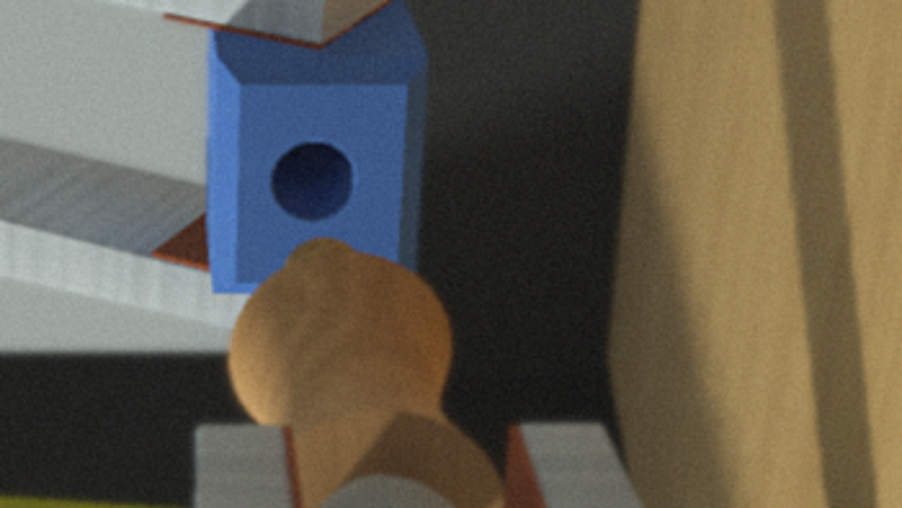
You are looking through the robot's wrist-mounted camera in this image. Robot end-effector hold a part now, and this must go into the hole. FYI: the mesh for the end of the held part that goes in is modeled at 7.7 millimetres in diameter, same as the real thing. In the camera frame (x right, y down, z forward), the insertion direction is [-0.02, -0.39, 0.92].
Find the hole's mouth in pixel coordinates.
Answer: (313,181)
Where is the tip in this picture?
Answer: (321,267)
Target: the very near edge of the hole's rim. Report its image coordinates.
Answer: (304,142)
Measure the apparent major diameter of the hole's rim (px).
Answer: 84
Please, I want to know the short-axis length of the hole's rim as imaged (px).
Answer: 78
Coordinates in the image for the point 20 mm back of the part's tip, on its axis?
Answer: (341,360)
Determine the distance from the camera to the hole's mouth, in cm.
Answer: 20.9 cm
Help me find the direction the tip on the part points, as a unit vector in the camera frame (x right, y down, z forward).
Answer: [-0.02, -0.39, 0.92]
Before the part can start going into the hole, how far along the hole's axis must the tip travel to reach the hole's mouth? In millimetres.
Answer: 13.2 mm
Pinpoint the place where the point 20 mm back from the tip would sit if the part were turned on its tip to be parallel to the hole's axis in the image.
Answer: (341,360)
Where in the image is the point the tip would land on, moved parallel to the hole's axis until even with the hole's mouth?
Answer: (310,215)
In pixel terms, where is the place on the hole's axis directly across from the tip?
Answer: (325,232)
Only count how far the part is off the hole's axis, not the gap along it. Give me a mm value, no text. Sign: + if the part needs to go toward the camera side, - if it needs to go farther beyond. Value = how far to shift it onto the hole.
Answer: 3.5
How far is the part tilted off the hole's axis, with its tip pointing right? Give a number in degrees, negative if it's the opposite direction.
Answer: 0
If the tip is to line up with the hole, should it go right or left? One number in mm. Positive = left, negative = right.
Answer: -1.1
